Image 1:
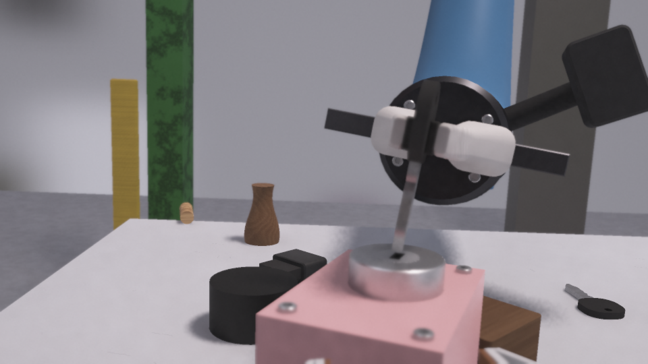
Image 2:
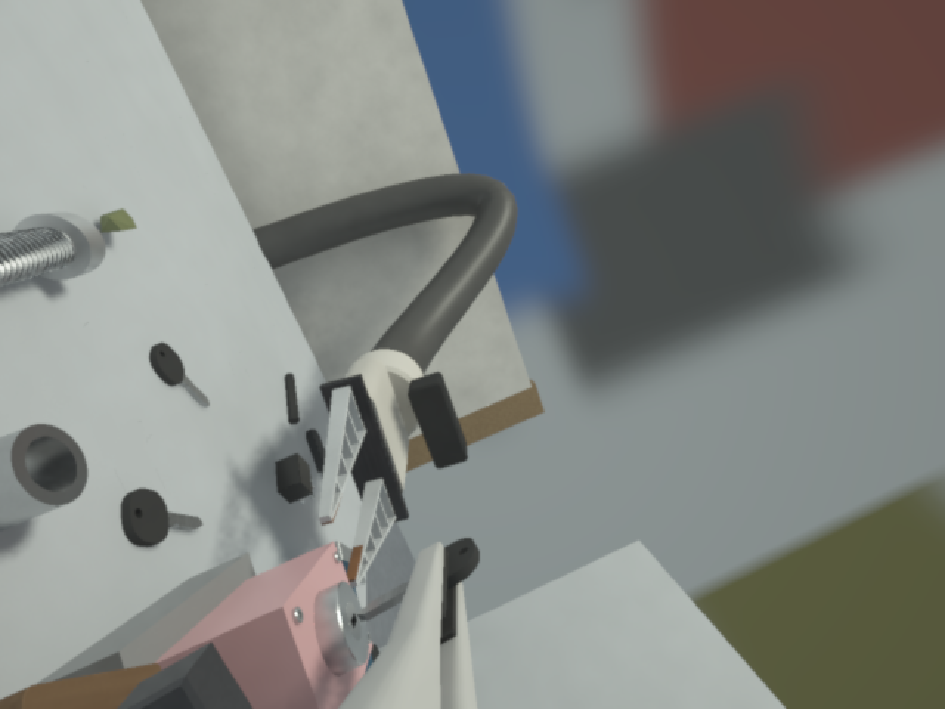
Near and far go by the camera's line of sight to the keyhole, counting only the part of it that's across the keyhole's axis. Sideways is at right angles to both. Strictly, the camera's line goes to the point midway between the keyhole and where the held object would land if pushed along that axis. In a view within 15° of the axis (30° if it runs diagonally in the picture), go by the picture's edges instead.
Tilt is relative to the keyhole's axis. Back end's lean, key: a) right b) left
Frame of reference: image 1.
a
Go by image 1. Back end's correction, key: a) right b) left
b
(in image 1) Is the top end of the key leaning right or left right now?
Right
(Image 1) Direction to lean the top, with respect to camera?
Toward the camera.
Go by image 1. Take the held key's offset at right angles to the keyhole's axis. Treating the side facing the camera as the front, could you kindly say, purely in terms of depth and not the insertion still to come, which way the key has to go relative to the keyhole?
Toward the back
